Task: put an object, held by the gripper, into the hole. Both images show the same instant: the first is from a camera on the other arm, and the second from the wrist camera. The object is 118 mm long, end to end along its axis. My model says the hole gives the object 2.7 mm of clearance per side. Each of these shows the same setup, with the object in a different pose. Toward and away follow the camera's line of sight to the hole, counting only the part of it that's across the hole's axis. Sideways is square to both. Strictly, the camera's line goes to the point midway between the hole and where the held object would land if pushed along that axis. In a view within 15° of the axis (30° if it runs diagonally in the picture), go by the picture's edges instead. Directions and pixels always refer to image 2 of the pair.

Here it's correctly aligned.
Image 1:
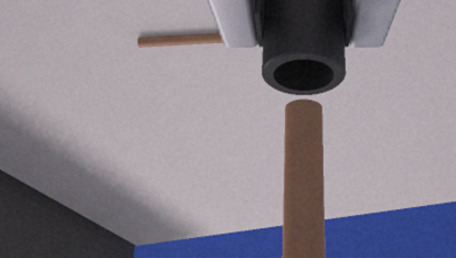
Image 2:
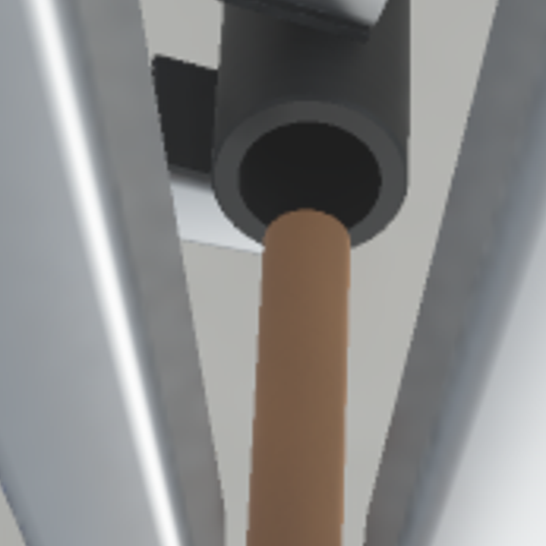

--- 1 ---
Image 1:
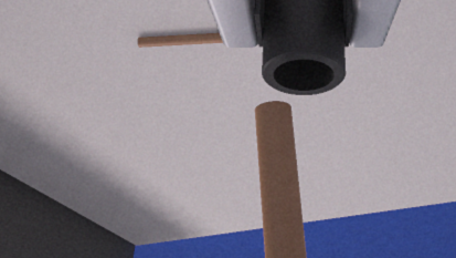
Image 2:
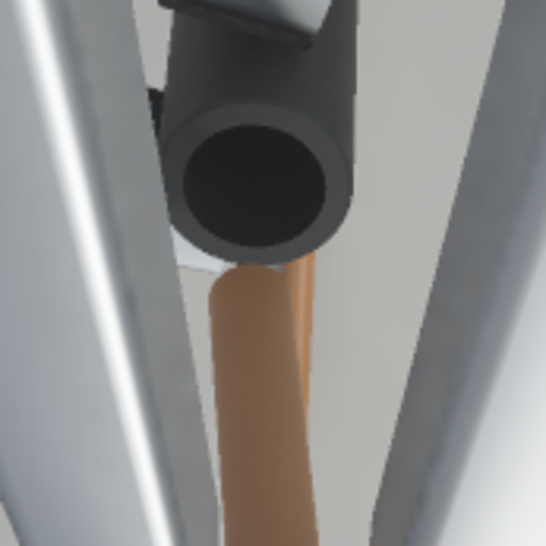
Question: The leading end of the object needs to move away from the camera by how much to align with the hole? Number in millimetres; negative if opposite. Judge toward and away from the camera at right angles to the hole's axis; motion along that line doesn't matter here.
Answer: -6.9
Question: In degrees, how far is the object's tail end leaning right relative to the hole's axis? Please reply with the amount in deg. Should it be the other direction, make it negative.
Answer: 6
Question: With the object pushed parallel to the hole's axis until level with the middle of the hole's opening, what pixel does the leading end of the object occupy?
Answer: (253, 250)

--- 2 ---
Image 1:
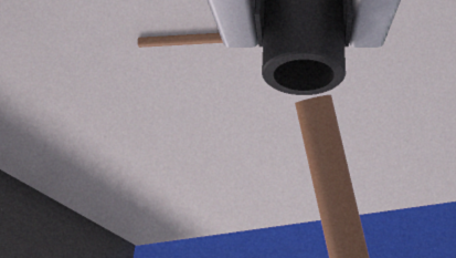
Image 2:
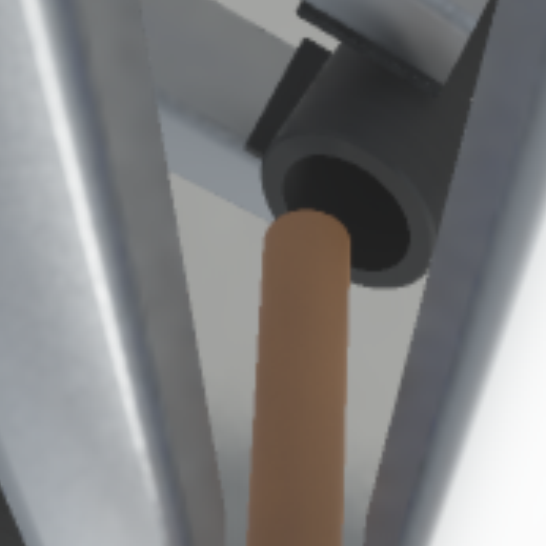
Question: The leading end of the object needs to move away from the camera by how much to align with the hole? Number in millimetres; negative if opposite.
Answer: 1.9
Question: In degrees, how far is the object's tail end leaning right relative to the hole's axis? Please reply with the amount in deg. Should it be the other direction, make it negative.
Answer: 22
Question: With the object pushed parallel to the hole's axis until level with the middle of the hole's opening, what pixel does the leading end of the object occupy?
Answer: (340, 194)

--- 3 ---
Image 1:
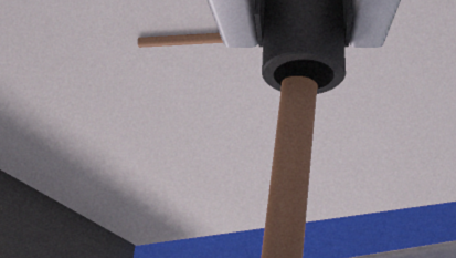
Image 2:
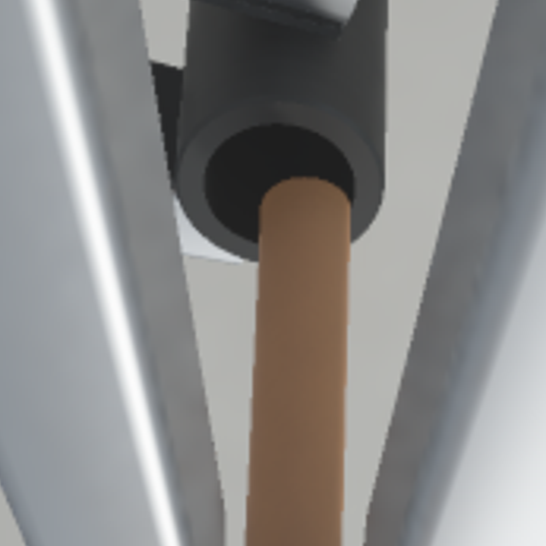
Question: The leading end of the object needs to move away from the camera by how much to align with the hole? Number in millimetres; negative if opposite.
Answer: -1.8
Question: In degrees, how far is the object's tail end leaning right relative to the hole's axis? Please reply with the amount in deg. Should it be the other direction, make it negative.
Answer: 0
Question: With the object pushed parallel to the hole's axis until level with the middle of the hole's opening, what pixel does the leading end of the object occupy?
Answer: (306, 205)

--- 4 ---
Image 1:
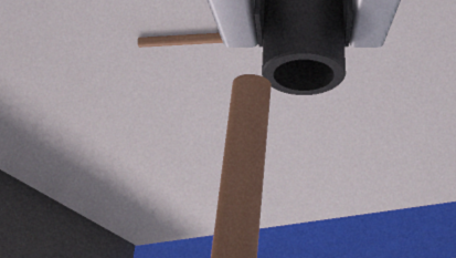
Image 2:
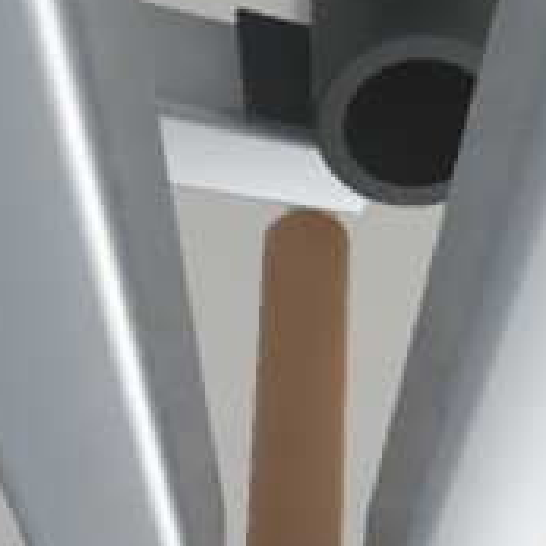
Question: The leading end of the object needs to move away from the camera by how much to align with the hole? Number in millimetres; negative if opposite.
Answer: -6.9
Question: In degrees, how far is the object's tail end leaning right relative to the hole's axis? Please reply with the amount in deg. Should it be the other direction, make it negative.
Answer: -3
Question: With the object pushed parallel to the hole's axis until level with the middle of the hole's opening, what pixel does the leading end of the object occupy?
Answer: (305, 197)

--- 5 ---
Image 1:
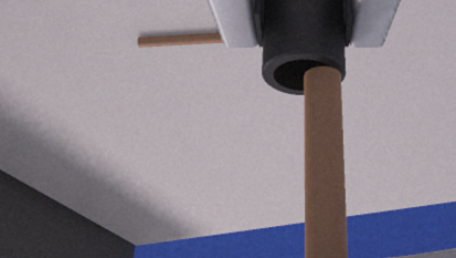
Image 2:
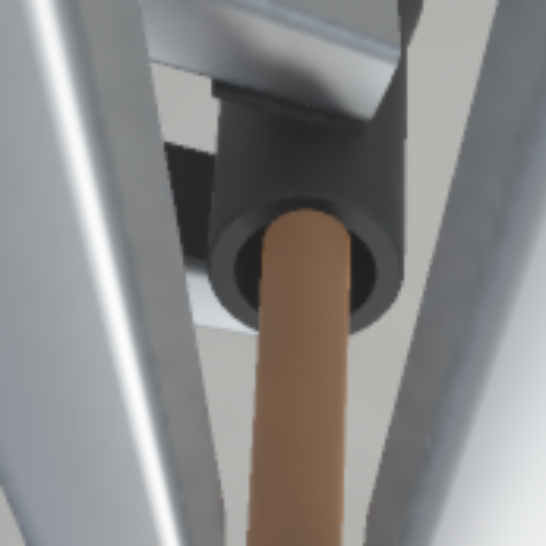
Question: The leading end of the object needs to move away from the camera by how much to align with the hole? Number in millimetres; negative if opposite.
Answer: 4.3
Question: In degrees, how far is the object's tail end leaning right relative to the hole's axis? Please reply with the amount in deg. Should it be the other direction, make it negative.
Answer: 0
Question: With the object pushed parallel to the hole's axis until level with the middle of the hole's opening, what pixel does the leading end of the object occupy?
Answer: (307, 237)
